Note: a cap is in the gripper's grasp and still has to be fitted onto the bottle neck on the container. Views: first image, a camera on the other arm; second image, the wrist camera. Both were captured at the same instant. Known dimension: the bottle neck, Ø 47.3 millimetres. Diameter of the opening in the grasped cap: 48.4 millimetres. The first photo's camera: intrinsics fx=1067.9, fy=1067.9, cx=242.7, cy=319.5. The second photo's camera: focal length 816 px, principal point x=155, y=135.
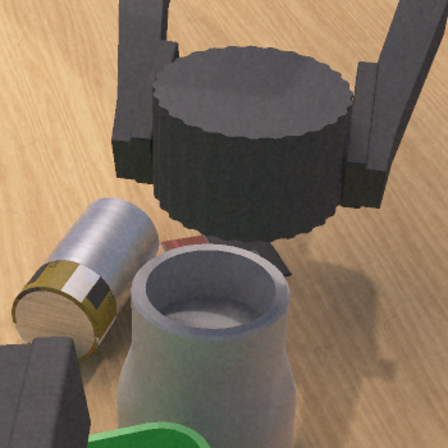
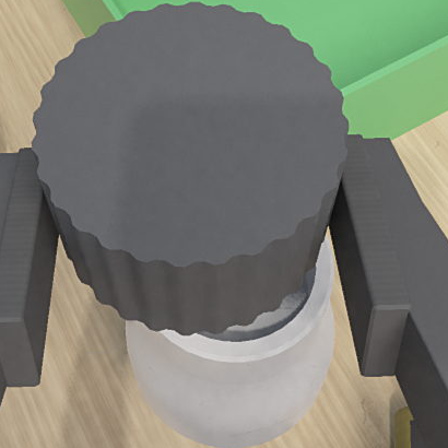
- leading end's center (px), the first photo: x=247, y=188
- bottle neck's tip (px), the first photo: x=210, y=287
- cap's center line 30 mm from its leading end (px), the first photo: x=252, y=90
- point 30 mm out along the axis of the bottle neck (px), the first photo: x=214, y=202
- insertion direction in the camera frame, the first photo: [-0.05, 0.78, 0.63]
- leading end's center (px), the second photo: x=191, y=206
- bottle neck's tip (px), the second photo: x=232, y=260
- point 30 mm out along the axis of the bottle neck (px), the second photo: x=235, y=200
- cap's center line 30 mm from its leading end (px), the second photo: x=188, y=122
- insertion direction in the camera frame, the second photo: [0.06, 0.54, 0.84]
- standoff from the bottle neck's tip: 33.8 mm
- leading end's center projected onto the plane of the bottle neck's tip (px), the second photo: x=195, y=274
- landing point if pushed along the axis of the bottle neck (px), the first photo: x=241, y=285
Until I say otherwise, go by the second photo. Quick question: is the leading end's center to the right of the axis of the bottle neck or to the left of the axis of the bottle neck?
left
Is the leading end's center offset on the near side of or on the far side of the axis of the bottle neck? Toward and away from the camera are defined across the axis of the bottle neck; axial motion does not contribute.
near side
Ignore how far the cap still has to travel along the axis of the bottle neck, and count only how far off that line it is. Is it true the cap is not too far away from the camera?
Yes
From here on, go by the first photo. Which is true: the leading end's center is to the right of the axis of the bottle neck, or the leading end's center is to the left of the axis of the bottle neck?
right
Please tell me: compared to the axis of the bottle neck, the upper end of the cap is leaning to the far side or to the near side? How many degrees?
near side, 0.2°
